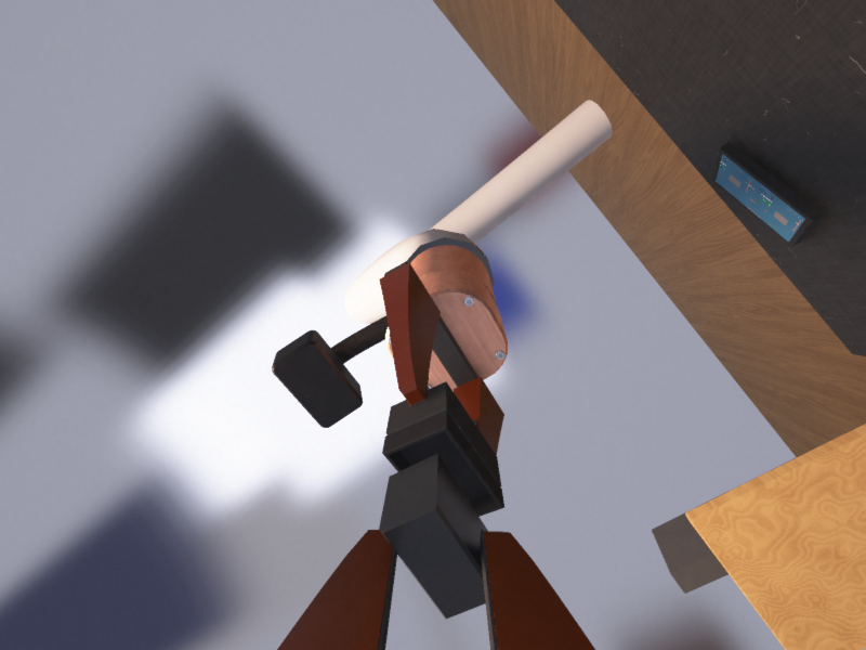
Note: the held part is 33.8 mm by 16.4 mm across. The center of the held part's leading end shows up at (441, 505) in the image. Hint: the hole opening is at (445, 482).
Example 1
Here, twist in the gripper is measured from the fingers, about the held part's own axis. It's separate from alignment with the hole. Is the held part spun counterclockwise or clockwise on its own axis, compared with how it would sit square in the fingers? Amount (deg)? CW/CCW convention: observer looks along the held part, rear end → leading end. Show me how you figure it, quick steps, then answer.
Across its leading end, its midline runs from (420, 514) to (463, 495)
Square in the fingers, that would run from (417, 504) to (466, 505)
So it's rolled about 30° counterclockwise
Answer: 30 degrees counterclockwise

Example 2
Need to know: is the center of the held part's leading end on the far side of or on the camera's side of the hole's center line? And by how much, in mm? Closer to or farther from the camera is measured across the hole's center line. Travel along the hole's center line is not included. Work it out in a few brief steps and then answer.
Leading end at (441, 505), hole at (445, 482)
Gap along the axis ≈ 7.9 mm
Pushed straight in, it lands at (441, 483)
Its miss has a component of 1.6 px away from the camera
Scale that way ≈ 2.2 px/mm
Offset = 1.6 / 2.2 = 0.7 mm
Answer: 0.7 mm to the far side

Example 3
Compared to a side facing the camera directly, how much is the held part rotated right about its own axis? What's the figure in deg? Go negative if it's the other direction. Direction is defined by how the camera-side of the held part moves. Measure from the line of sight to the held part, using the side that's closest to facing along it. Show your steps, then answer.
Across its leading end, its midline runs from (420, 514) to (463, 495)
Square to the camera, that would run from (417, 504) to (466, 505)
So it's rolled about 30° left
Answer: -30

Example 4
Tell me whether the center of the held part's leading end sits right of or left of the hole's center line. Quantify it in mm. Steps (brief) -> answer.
Leading end at (441, 505), hole at (445, 482)
Gap along the axis ≈ 7.9 mm
Pushed straight in, it lands at (441, 483)
Its miss has a component of 3.9 px left
Scale that way ≈ 3.13 px/mm
Offset = 3.9 / 3.13 = 1.2 mm
Answer: 1.2 mm left

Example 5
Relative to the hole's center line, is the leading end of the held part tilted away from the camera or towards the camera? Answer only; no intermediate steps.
away

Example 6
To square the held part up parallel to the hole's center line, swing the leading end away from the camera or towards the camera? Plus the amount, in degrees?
10 degrees towards

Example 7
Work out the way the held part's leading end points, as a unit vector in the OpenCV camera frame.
[0.02, -0.30, 0.95]

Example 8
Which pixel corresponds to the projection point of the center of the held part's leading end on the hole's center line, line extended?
(445, 503)

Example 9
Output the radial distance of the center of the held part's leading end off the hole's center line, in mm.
1.4
